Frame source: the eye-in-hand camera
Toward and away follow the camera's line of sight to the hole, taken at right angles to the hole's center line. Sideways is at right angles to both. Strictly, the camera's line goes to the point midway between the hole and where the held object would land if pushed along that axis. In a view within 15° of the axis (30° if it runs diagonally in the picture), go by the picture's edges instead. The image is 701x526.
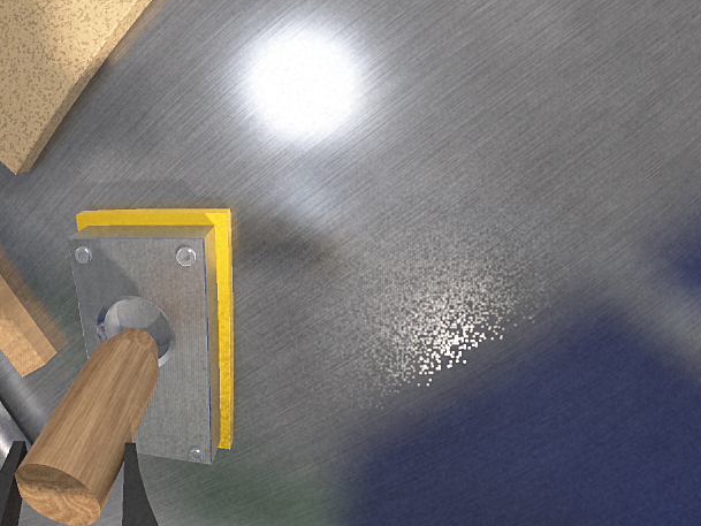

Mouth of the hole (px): (134, 334)
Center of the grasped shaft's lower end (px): (137, 346)
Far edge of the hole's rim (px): (118, 357)
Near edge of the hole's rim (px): (153, 309)
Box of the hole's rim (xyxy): [101, 301, 169, 365]
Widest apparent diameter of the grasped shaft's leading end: 42 px
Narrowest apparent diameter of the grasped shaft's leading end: 33 px
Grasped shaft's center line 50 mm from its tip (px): (75, 459)
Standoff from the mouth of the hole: 7 mm
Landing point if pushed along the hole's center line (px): (145, 335)
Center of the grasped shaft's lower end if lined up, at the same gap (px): (126, 345)

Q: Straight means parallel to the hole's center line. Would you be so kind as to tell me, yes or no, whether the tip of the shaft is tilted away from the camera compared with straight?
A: No

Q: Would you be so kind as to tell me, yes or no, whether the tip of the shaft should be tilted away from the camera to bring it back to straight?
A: Yes

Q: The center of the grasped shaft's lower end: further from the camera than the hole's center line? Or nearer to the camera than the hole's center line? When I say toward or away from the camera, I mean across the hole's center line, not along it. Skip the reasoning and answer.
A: Nearer

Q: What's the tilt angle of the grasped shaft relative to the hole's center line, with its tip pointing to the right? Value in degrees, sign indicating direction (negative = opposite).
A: -5

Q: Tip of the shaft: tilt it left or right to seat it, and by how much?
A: Right by 5°

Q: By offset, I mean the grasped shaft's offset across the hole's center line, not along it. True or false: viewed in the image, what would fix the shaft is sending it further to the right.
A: False

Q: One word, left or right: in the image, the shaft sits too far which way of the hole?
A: right
